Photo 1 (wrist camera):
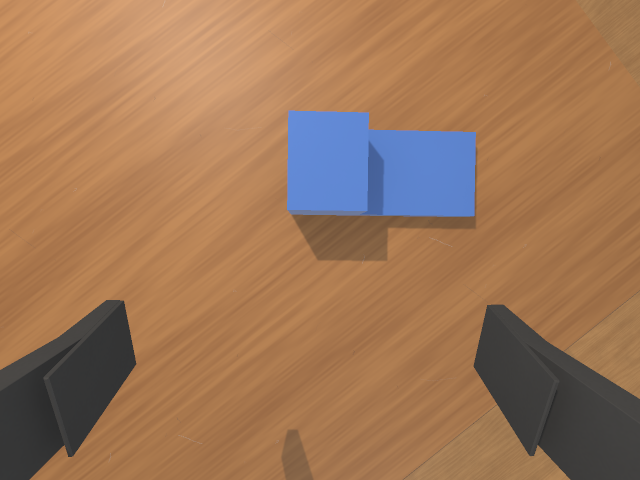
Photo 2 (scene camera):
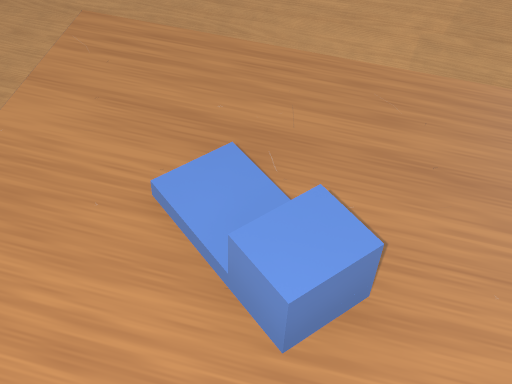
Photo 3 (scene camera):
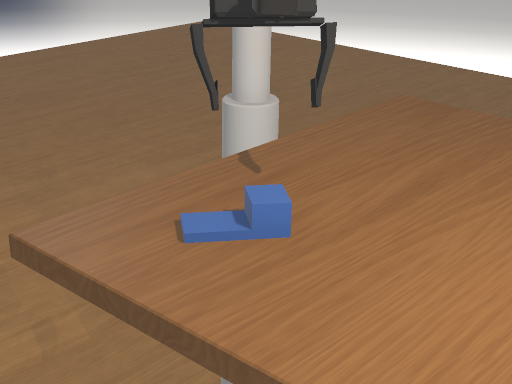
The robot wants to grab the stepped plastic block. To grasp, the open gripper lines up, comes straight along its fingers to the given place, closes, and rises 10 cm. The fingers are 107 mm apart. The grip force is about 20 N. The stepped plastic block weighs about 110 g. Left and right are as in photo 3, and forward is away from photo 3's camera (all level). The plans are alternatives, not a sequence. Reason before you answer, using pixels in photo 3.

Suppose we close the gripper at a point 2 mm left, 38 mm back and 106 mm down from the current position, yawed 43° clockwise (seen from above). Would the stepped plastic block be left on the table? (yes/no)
Open fingertips: (223, 199) and (304, 223)
Their height above the table: 6 mm
Way in: clear.
The fingers overlap it by 35 mm from their tips.
They meet a corner or a slope.
That's too steep for friction to hold.
Answer: yes

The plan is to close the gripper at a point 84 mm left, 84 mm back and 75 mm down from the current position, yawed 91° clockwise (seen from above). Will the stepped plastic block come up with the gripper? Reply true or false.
Open fingertips: (180, 180) and (188, 221)
Their height above the table: 37 mm
Way in: clear.
Between the pads: nothing. They close 24 mm short of it.
Answer: false
